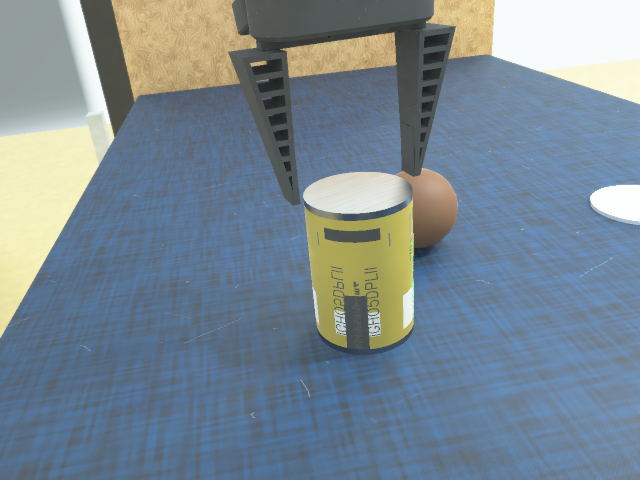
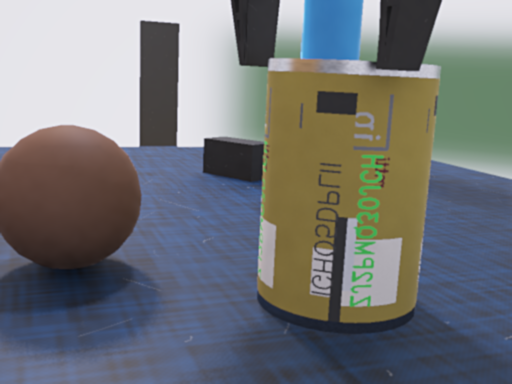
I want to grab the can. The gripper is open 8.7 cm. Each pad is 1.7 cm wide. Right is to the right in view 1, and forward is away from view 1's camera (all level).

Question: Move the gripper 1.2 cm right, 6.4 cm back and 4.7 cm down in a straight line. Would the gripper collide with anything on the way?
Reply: No.
